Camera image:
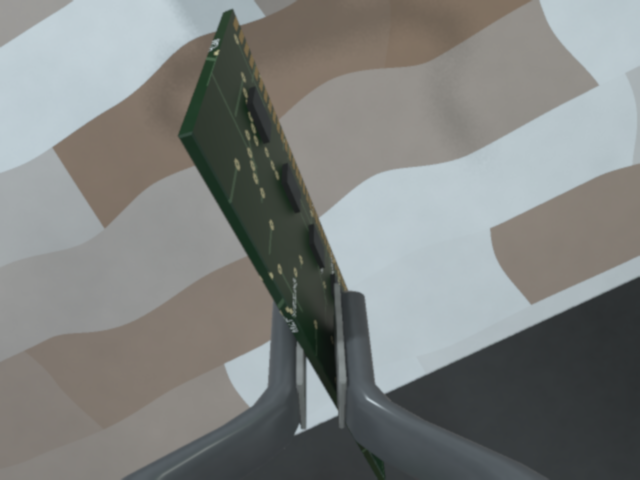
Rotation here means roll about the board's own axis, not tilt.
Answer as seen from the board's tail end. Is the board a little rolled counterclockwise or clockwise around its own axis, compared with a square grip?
Counterclockwise
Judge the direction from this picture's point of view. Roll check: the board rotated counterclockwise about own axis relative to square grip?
Yes
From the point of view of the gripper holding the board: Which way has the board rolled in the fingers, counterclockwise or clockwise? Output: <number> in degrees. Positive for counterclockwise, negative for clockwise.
16
